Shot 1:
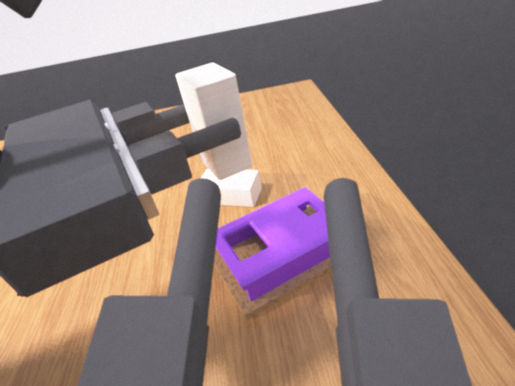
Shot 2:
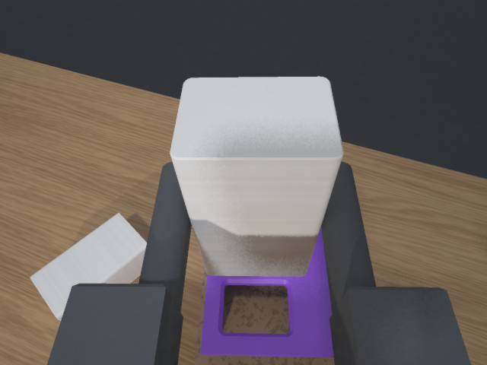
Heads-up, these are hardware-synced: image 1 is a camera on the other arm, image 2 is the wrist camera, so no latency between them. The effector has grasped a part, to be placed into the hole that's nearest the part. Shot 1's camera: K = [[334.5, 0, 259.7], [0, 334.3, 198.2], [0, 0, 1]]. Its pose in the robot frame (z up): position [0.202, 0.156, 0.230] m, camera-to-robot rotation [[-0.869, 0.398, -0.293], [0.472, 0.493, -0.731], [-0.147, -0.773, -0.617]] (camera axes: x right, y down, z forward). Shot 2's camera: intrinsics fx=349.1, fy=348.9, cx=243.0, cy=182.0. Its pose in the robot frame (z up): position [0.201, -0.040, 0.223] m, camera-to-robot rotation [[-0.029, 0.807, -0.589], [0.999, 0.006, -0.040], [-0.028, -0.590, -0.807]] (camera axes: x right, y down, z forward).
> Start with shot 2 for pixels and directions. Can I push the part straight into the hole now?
Yes. It's lined up and straight, so slide it straight in.
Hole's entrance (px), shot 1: (245, 239)
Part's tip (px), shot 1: (226, 163)
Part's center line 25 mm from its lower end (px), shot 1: (218, 131)
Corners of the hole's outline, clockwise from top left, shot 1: (222, 234), (249, 221), (269, 245), (240, 260)
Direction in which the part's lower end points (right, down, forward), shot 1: [0.15, 0.77, 0.62]
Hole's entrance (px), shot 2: (255, 306)
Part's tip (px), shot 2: (255, 242)
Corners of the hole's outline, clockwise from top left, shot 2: (224, 282), (287, 282), (290, 333), (221, 331)
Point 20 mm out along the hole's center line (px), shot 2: (255, 294)
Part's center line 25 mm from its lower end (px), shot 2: (256, 205)
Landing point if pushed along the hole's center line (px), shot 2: (255, 306)
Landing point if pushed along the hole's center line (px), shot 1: (245, 239)
